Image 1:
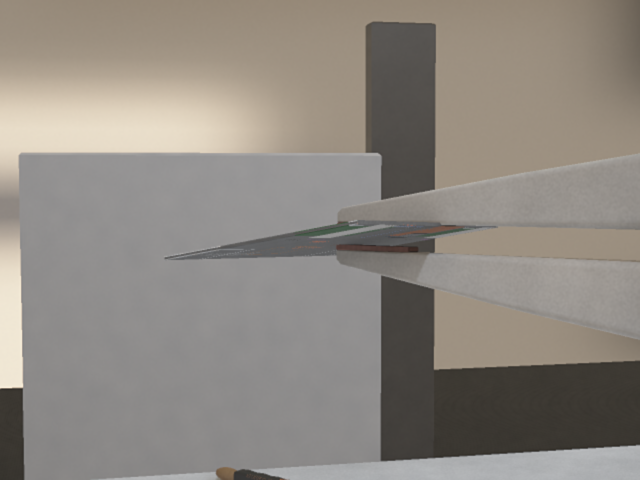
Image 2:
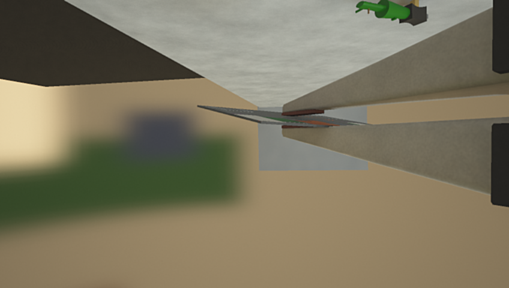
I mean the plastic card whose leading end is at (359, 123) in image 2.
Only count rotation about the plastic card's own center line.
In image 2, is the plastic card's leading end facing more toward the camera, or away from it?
Away
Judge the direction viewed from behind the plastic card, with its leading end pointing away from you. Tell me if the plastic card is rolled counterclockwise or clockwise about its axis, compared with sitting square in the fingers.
Clockwise
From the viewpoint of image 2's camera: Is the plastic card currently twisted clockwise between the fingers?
Yes
